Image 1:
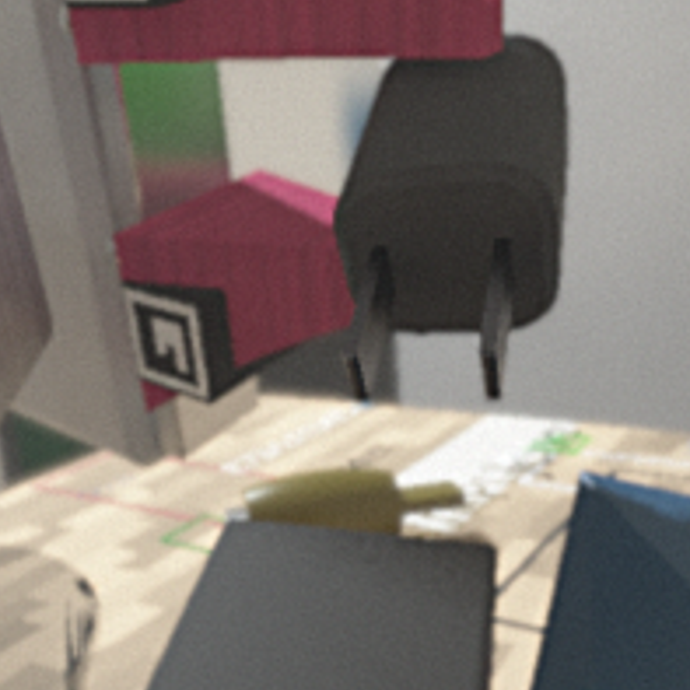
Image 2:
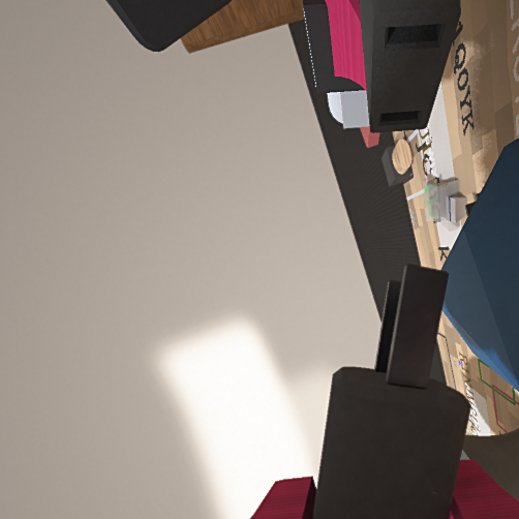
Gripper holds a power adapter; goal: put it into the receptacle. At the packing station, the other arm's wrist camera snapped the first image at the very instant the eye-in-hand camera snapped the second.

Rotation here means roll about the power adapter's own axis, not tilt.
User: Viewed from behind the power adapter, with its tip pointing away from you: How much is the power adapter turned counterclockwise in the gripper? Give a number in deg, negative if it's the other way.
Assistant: -5
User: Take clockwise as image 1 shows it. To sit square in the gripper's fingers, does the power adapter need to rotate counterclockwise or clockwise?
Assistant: Clockwise
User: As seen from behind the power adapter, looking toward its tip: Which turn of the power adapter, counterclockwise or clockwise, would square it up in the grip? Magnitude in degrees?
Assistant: Counterclockwise, 5 degrees
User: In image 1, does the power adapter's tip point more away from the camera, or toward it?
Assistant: Toward
